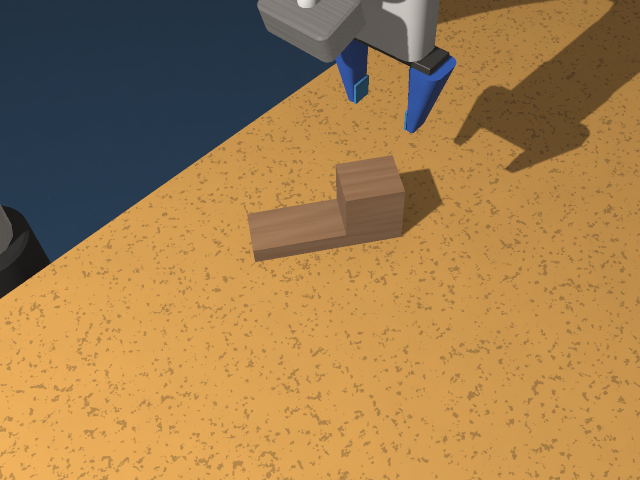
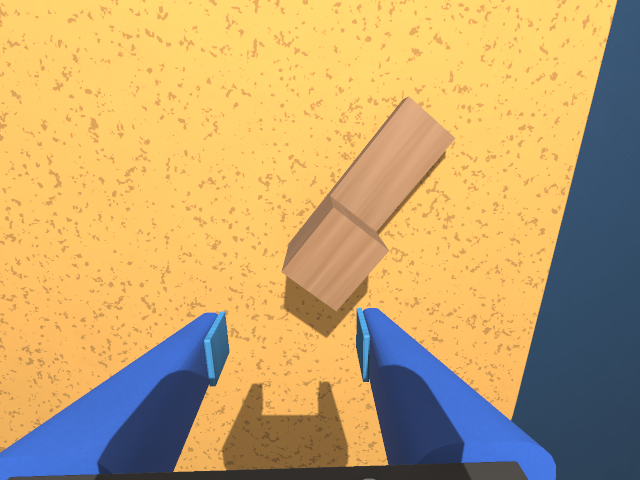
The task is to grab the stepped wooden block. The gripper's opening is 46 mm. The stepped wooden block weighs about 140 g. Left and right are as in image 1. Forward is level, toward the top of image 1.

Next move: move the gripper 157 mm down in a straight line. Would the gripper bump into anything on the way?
Yes.
